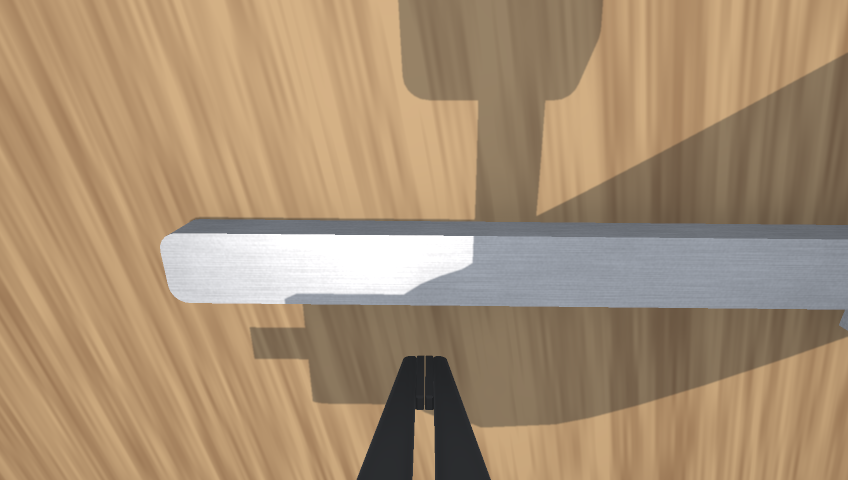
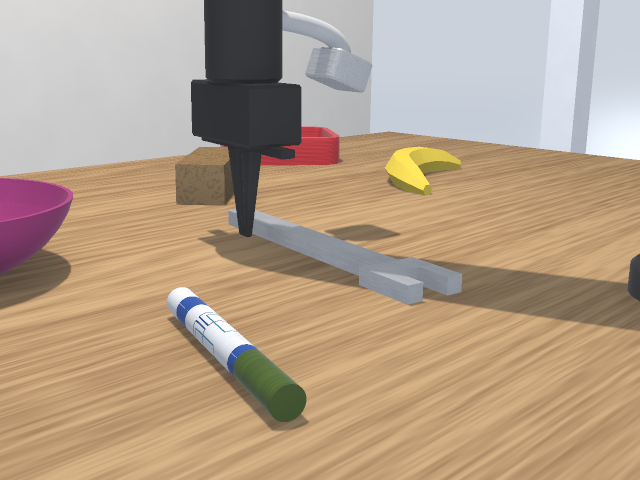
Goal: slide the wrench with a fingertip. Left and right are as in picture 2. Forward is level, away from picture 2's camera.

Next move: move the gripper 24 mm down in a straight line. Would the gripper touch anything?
Yes.
